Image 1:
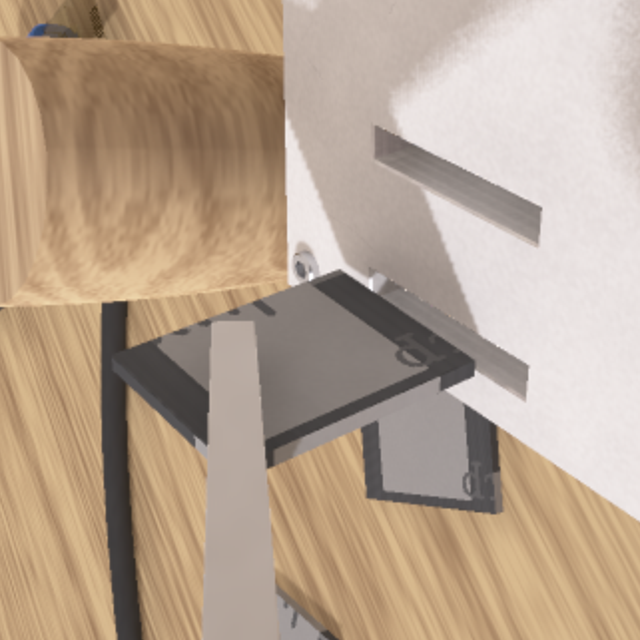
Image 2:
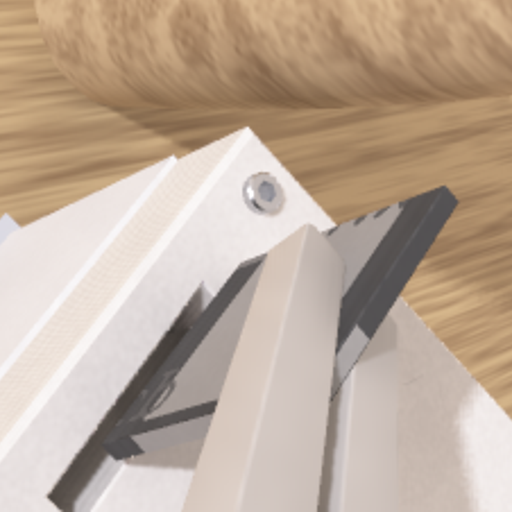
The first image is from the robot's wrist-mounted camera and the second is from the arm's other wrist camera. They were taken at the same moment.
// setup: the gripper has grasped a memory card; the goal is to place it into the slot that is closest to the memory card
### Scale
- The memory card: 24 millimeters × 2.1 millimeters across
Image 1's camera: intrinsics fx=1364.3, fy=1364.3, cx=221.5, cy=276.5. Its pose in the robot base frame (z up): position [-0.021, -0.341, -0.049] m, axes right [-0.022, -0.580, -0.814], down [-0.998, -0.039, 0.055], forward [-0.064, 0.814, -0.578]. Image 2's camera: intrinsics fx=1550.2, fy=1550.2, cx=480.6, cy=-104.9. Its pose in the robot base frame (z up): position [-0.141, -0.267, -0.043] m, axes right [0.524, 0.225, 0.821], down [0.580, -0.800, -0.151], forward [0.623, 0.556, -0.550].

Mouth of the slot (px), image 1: [443, 330]
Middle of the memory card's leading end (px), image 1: [405, 319]
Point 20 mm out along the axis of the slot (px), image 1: [300, 391]
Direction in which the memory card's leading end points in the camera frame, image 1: [0.83, -0.30, 0.46]
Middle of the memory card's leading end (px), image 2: [180, 356]
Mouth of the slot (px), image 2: [145, 398]
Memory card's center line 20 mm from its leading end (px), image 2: [305, 315]
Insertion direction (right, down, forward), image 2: [-0.68, 0.37, 0.63]
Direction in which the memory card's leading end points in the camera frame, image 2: [-0.68, 0.37, 0.63]
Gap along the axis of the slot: 2 mm
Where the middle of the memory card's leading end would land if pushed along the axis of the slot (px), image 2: [171, 359]
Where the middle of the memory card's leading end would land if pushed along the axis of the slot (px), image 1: [415, 314]
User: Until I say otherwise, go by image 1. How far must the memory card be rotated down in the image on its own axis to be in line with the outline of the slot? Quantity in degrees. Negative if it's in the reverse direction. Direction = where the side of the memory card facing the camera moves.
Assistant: -2
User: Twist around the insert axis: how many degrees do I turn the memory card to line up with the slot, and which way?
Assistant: 2°, counterclockwise
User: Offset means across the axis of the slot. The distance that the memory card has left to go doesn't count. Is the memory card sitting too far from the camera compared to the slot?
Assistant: Yes
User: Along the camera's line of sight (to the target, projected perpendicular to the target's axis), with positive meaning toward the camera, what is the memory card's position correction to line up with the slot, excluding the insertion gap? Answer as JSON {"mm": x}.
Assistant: {"mm": 4}
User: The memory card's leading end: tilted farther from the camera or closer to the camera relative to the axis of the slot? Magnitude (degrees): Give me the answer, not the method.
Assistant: 0°
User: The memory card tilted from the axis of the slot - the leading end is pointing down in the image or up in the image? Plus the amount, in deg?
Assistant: 0°
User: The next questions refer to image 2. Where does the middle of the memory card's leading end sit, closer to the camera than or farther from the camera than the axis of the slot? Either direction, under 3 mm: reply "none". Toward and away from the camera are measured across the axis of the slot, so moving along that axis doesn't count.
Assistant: Farther
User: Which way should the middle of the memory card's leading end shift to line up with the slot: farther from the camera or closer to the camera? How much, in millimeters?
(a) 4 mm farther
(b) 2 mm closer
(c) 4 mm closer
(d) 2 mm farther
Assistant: c
